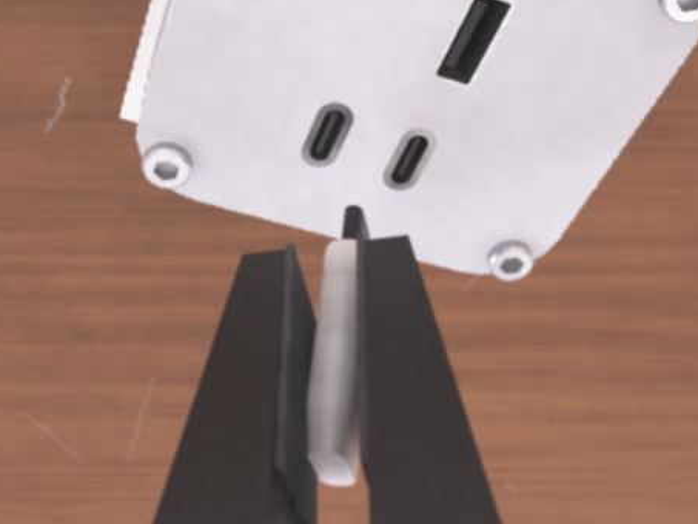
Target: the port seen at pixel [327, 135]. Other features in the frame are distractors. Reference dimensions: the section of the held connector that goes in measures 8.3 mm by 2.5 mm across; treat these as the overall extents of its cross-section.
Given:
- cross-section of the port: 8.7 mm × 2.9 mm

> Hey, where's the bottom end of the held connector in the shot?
(357, 221)
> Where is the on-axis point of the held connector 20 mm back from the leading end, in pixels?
(343, 356)
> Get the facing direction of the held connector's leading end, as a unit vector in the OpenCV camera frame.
[0.11, -0.84, 0.54]
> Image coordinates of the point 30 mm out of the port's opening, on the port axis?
(333, 289)
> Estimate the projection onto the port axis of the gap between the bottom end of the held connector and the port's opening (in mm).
9.4
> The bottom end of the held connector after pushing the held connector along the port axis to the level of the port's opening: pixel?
(354, 179)
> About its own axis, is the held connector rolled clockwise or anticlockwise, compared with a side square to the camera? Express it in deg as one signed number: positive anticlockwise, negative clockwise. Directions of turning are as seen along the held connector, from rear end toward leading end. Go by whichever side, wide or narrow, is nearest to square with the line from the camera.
+13
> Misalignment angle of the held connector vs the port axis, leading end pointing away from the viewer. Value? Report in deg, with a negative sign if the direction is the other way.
-15
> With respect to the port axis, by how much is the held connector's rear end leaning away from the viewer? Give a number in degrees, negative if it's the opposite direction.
+15
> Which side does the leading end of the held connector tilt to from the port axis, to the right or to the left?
Right
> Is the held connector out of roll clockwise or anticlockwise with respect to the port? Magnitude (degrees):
31° anticlockwise
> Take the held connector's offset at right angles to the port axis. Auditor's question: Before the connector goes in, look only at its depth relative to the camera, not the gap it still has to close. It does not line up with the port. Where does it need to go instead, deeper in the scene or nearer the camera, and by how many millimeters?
Nearer the camera, 7.6 mm
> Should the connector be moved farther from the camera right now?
No
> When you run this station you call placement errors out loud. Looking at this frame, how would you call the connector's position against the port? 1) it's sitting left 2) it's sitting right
2
